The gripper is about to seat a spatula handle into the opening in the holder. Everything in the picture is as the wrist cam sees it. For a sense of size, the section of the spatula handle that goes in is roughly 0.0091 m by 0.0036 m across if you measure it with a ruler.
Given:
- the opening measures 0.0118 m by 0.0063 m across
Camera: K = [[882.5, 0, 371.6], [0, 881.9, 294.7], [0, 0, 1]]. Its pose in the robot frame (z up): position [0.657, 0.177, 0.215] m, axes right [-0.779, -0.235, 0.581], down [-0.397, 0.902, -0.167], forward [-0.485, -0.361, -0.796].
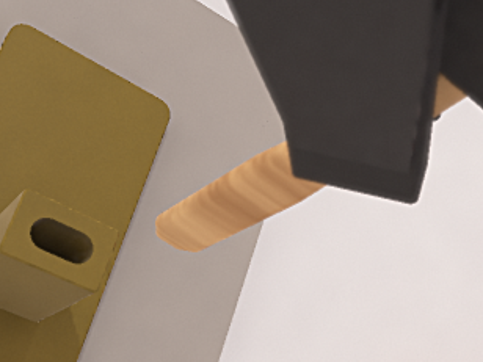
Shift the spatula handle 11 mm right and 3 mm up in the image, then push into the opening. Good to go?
No. That move goes the wrong way. Roll the spatula handle 7 deg counterclockwise, as seen from its tail end. Shift the spatula handle 11 mm left and 3 mm up in the image. Then guide it straight in.
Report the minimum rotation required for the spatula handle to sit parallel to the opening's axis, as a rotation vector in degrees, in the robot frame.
[0, 0, 0]
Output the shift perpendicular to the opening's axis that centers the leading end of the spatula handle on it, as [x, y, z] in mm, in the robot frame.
[11.7, 0.6, 0.0]
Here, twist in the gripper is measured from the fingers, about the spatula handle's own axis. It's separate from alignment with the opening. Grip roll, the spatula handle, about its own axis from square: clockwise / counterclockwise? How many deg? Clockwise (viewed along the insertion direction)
clockwise, 7 deg
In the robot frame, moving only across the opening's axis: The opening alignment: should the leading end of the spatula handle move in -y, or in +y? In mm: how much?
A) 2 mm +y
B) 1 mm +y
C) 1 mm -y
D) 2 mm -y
B
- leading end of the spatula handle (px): (170, 238)
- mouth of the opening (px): (62, 240)
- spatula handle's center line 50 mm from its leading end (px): (331, 149)
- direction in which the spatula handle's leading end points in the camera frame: [-0.58, 0.17, 0.80]
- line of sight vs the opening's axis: 21 deg
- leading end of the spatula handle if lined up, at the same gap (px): (104, 210)
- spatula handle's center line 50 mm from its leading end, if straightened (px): (331, 149)
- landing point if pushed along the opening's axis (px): (122, 264)
